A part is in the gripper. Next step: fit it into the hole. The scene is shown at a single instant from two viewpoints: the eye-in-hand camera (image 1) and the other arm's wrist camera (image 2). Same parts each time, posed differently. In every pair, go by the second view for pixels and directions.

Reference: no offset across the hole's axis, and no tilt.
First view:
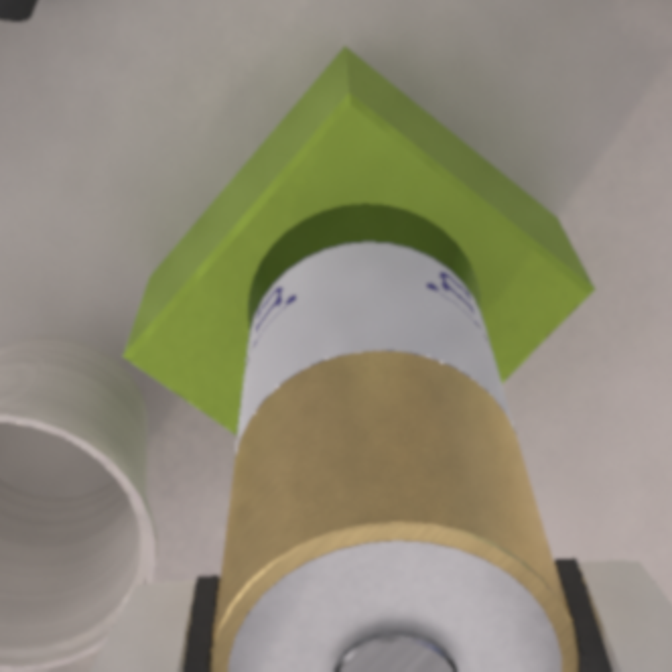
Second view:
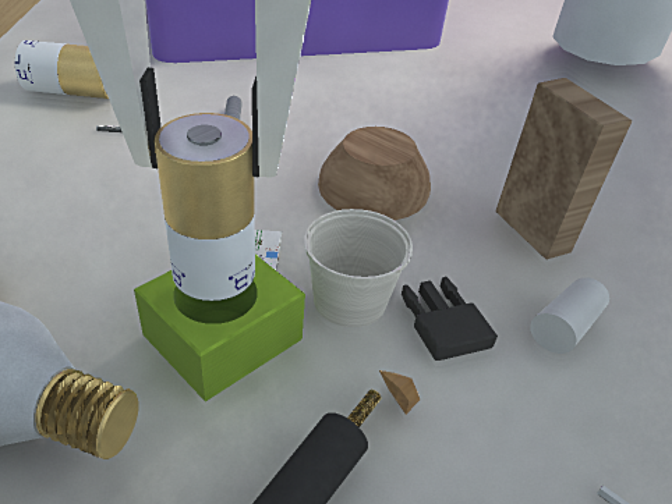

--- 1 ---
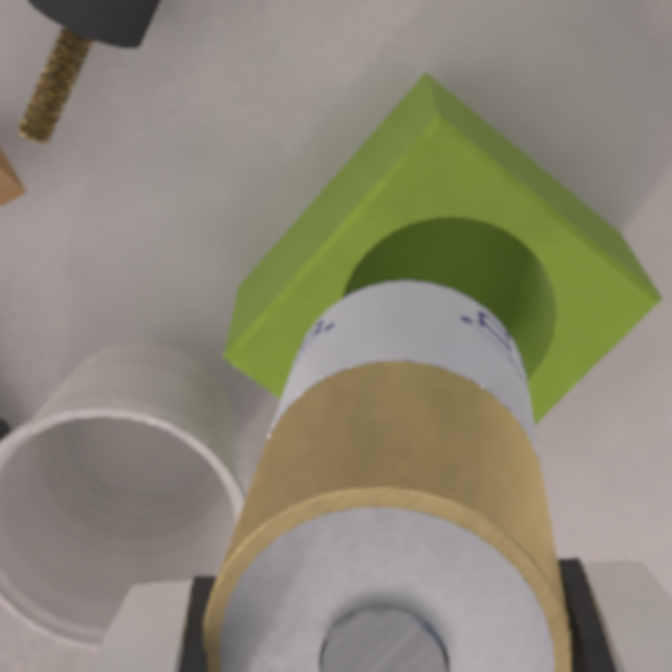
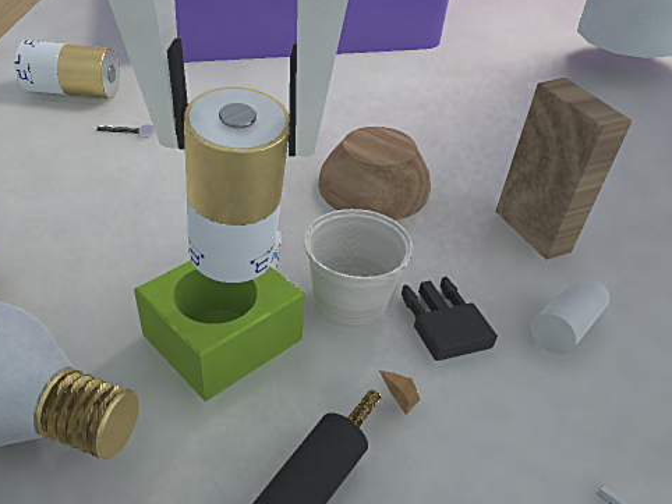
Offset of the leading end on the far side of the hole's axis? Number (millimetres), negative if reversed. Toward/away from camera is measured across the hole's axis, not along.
-2.2
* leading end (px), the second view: (231, 250)
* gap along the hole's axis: 24.7 mm

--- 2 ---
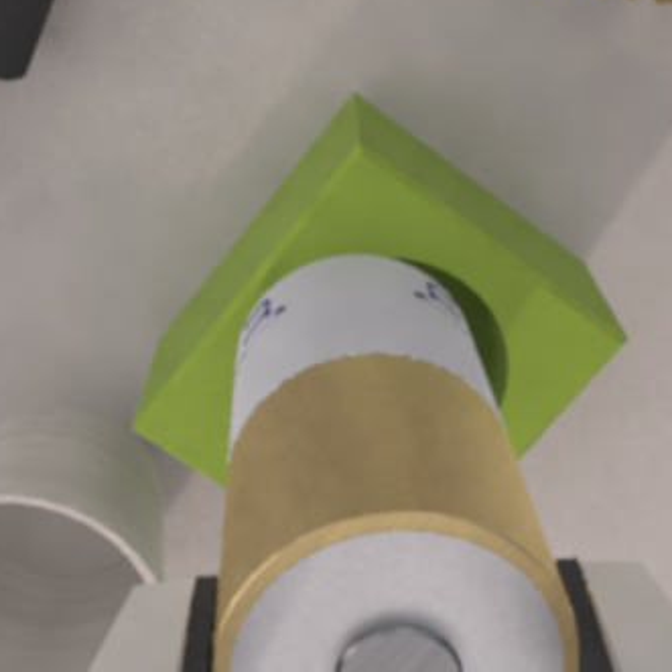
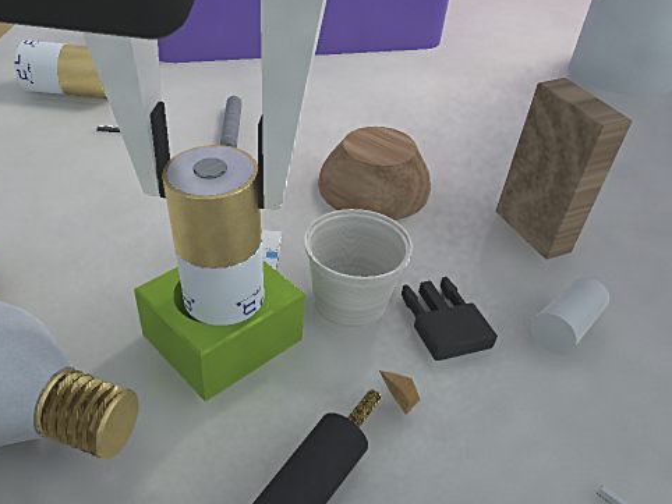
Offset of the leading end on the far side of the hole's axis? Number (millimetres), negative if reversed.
-3.0
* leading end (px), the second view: (224, 296)
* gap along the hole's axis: 0.7 mm
